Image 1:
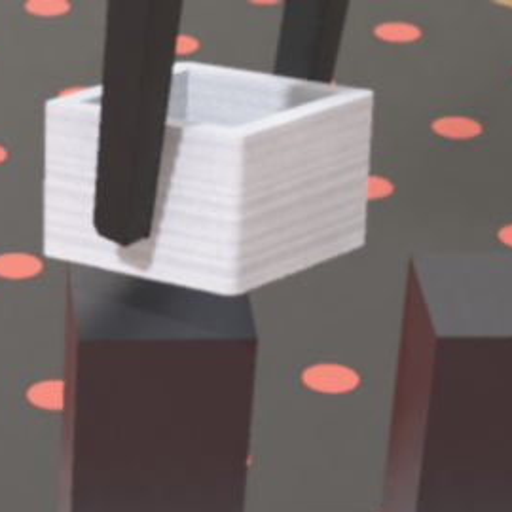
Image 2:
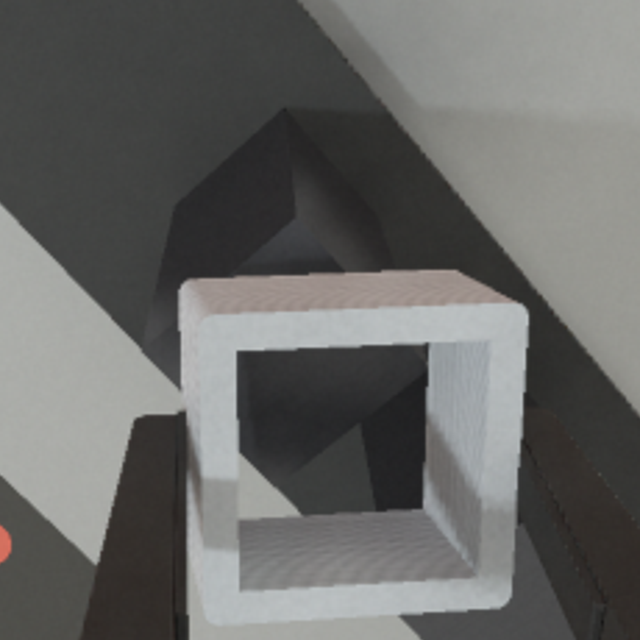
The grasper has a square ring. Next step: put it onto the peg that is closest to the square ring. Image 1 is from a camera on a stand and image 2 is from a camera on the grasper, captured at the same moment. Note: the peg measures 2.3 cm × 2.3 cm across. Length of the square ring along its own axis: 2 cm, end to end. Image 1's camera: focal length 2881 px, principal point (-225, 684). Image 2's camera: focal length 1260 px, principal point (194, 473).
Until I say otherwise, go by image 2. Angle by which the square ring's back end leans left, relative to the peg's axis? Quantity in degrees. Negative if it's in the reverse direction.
-9
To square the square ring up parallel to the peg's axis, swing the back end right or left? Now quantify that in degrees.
Left, 9°
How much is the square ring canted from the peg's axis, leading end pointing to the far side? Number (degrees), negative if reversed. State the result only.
7
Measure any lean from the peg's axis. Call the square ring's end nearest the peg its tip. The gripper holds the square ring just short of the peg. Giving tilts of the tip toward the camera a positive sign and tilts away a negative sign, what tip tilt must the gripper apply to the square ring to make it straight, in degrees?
+7°
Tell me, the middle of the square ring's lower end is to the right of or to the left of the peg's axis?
Right
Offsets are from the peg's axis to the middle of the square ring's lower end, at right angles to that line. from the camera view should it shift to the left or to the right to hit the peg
to the left
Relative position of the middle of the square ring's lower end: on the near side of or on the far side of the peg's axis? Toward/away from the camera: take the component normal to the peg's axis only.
Far side
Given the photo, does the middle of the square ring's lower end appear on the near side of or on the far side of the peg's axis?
Far side
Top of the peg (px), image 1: (160, 296)
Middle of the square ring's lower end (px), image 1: (204, 250)
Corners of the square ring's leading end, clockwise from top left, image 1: (39, 255), (178, 207), (368, 244), (232, 298)
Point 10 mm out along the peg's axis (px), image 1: (164, 227)
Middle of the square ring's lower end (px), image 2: (321, 413)
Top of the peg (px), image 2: (285, 359)
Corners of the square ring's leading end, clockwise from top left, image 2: (178, 279), (463, 268), (451, 535), (185, 550)
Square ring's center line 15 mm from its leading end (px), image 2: (350, 453)
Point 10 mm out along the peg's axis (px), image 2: (287, 393)
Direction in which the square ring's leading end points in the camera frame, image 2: [-0.10, -0.31, 0.95]
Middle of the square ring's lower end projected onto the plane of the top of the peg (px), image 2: (318, 390)
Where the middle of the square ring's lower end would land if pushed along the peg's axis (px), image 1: (201, 294)
